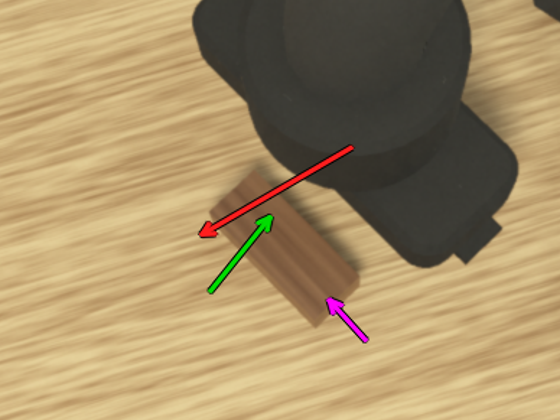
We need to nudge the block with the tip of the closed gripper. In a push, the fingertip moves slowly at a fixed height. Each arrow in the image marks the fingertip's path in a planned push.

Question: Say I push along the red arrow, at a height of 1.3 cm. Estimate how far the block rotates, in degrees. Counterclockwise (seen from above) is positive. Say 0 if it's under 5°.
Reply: 56
